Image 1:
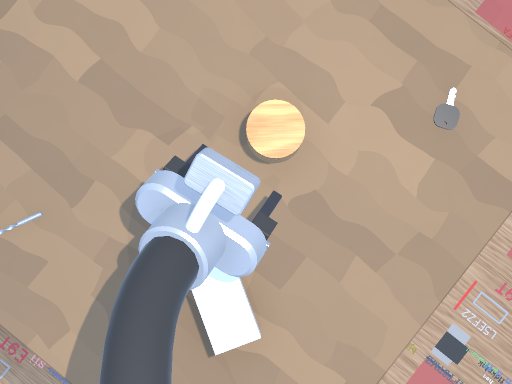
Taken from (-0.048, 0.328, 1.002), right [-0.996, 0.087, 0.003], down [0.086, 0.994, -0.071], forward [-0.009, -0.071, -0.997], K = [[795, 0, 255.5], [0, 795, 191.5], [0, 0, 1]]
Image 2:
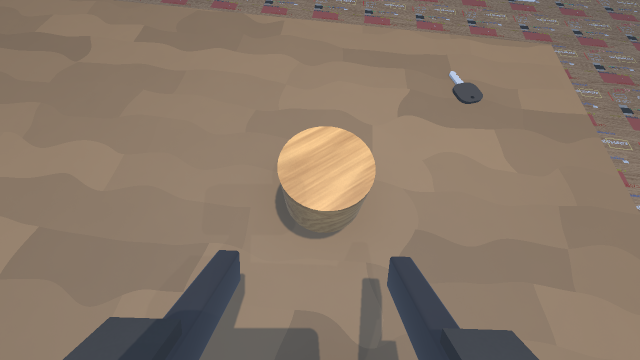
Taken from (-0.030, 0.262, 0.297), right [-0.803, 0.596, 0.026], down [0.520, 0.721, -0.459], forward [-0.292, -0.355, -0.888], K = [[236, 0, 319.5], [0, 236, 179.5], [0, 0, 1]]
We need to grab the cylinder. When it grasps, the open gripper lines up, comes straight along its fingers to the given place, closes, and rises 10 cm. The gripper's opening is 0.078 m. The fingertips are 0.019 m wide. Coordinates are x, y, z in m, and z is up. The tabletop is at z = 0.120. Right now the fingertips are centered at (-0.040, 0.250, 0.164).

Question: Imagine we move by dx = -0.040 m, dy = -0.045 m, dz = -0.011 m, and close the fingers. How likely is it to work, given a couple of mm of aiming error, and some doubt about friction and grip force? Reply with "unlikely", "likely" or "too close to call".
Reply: likely

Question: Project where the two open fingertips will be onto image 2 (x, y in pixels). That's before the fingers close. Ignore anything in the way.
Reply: (265, 175) and (378, 179)
